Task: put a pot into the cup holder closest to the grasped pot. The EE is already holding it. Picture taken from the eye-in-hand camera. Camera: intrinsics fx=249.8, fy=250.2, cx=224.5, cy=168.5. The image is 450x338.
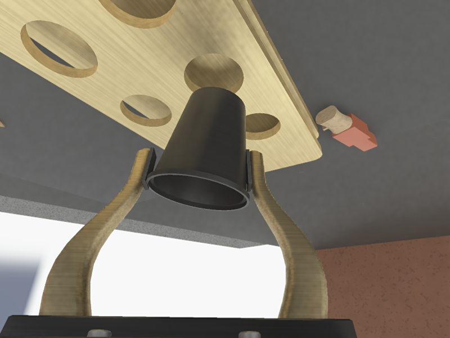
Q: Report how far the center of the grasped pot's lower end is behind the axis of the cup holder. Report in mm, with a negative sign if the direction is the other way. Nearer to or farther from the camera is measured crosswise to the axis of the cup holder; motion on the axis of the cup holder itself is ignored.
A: -1
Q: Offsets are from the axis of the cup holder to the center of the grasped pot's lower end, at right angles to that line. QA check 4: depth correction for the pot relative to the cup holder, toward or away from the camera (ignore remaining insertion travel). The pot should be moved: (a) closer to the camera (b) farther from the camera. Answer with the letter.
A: b
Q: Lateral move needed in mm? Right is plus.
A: -2 mm
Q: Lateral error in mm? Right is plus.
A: 2 mm
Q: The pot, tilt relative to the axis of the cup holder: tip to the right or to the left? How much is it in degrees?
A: right, 9°
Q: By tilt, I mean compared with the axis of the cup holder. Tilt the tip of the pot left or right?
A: Left
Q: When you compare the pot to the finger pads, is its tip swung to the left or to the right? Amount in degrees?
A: right, 9°
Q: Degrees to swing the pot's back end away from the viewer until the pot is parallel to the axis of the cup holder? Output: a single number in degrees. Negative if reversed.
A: -2
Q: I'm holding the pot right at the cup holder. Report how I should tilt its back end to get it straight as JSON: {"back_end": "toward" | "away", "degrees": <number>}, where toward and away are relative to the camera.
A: {"back_end": "toward", "degrees": 2}
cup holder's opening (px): [213, 78]
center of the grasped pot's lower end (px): [217, 107]
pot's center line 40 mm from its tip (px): [200, 182]
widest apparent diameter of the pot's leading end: 57 px
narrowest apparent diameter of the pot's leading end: 35 px
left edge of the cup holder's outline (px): [184, 77]
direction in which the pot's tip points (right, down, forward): [0.16, -0.90, 0.40]
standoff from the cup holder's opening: 20 mm
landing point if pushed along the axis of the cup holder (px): [218, 77]
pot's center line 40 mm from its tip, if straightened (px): [215, 182]
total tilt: 9°
